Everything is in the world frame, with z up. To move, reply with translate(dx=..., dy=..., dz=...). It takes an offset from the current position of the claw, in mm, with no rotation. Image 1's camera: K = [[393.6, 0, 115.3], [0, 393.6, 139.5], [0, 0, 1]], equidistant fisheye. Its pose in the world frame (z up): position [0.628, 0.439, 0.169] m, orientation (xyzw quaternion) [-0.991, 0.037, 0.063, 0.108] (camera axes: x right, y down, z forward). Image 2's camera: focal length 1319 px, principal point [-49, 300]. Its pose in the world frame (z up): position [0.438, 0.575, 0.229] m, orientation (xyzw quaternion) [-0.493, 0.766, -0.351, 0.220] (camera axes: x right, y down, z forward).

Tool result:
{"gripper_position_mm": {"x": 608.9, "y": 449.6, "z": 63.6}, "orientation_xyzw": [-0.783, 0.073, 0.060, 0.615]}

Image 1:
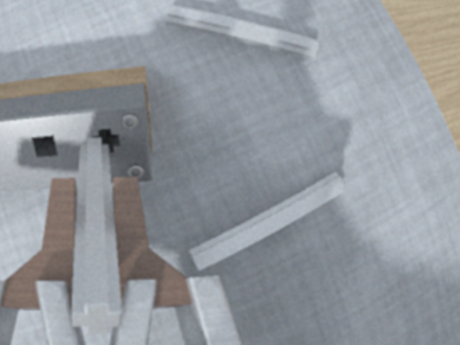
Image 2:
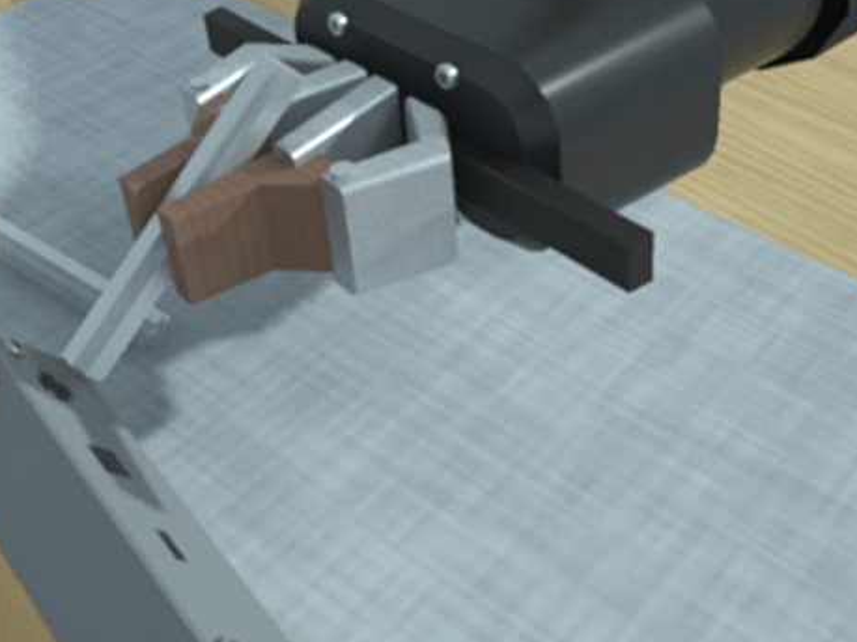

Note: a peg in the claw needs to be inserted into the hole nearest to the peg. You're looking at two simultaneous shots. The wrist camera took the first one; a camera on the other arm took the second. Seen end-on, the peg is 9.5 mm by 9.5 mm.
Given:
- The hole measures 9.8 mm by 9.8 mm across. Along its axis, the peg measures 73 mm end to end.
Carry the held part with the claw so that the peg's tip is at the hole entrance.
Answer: translate(dx=3.3, dy=4.2, dz=-6.5)
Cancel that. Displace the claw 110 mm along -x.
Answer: translate(dx=-110.0, dy=0.0, dz=0.0)
